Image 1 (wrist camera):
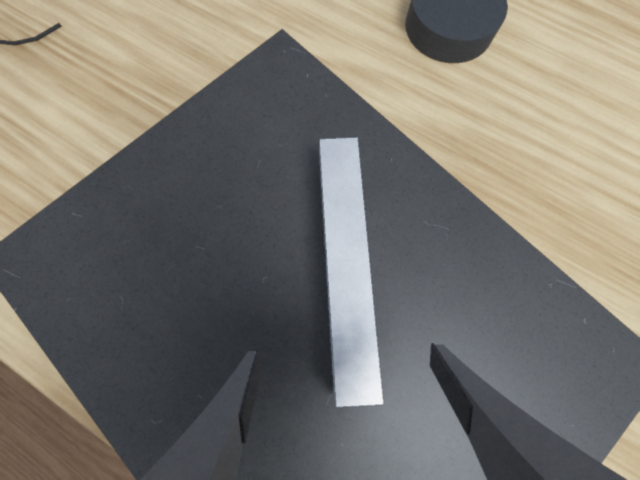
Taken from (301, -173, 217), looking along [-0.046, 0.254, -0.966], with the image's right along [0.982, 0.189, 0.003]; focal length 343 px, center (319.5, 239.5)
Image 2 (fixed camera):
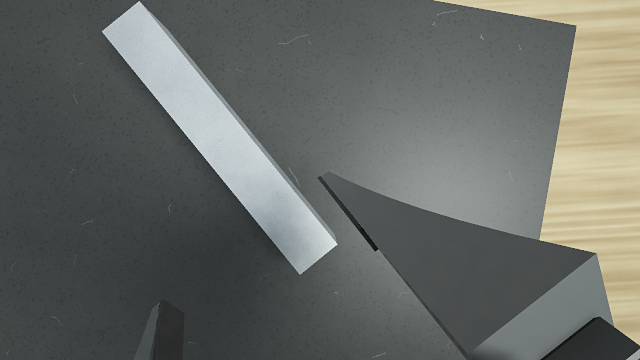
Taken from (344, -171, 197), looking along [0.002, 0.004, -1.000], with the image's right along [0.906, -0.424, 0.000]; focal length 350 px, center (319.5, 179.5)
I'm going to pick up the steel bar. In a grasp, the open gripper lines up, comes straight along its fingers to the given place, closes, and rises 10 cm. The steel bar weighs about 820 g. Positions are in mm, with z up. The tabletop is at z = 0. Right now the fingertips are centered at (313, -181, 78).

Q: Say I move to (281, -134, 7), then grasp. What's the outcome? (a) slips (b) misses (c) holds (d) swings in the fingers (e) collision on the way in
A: e

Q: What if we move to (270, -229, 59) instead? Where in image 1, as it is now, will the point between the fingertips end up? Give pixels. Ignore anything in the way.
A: (218, 455)

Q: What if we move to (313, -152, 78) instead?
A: (357, 283)

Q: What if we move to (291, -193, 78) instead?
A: (284, 381)

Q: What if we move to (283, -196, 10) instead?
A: (280, 367)

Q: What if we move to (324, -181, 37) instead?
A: (361, 356)

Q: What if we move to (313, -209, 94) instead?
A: (334, 453)

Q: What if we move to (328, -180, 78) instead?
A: (385, 363)
